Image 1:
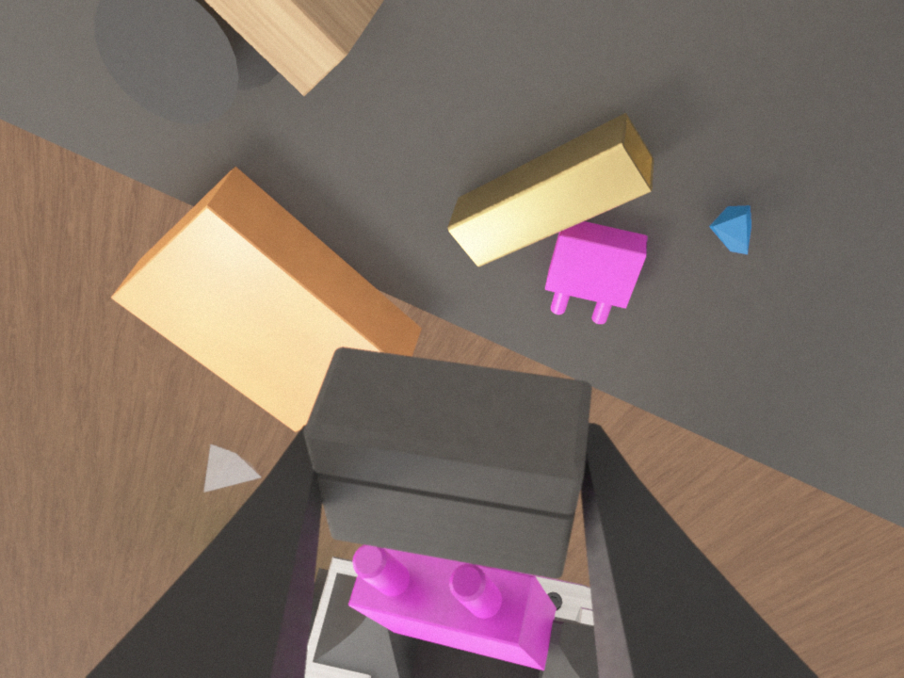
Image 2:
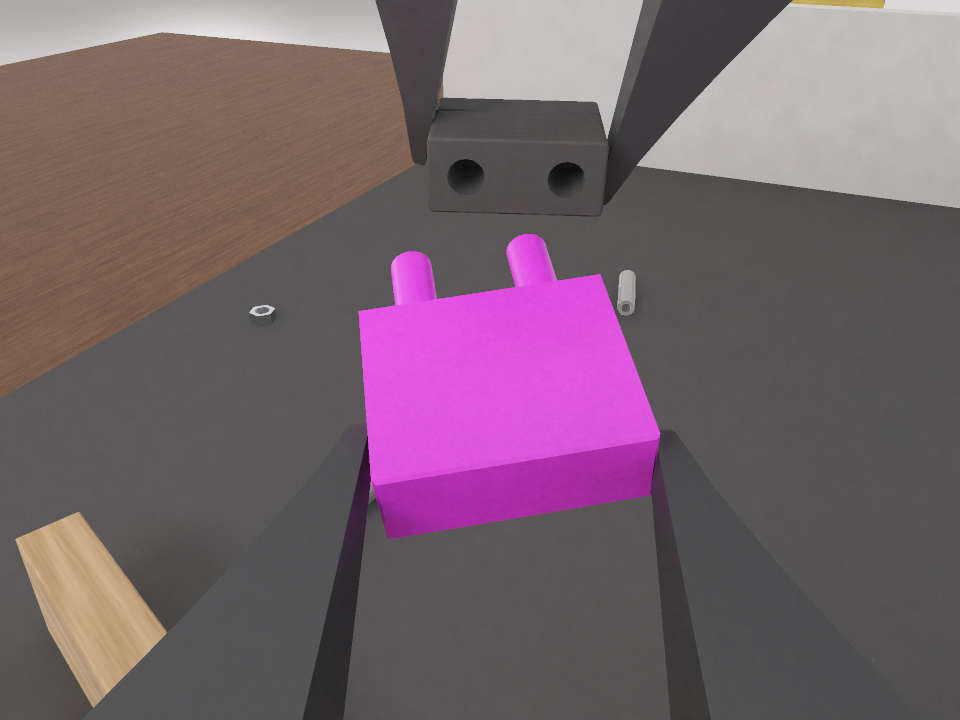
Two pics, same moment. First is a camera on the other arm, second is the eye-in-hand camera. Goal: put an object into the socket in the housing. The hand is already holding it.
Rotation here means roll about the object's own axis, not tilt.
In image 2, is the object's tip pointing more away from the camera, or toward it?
away
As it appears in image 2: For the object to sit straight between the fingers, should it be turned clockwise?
yes
